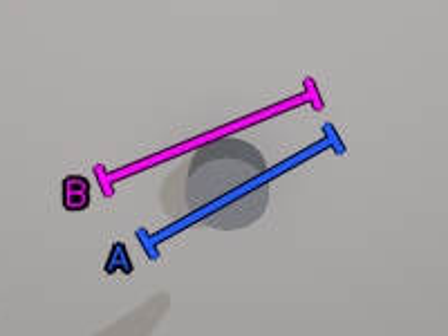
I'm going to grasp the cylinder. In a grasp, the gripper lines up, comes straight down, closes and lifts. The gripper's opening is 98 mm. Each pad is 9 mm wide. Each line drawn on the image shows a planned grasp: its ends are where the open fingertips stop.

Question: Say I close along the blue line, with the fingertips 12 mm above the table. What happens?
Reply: It's held firmly, and lifts cleanly.
